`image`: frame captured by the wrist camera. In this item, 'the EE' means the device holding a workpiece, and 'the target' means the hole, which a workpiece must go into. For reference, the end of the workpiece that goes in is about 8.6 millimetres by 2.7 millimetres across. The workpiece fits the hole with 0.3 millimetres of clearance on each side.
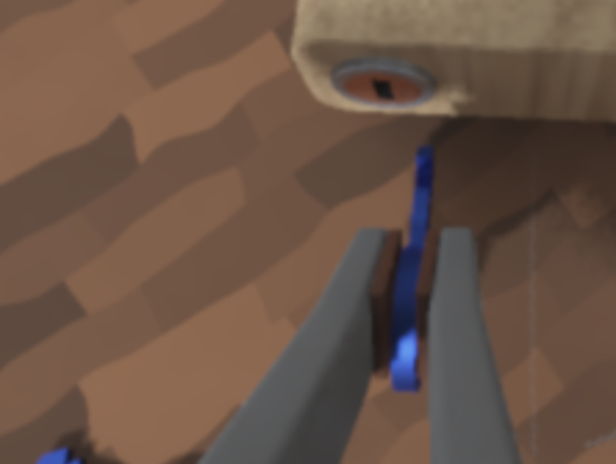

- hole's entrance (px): (383, 89)
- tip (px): (426, 148)
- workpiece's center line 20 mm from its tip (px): (417, 256)
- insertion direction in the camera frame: [0.05, -0.94, 0.35]
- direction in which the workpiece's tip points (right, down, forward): [0.05, -0.94, 0.35]
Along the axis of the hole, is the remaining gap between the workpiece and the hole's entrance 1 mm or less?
no
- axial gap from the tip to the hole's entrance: 11.2 mm
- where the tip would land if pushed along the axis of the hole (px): (431, 92)
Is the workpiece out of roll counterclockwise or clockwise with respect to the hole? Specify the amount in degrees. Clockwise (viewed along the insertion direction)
Can't tell exactly from this view: somewhere between 17° clockwise and 11° counterclockwise. I'd look again from closer, or from another side.
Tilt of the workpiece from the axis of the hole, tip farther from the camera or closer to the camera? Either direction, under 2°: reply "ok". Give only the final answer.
ok
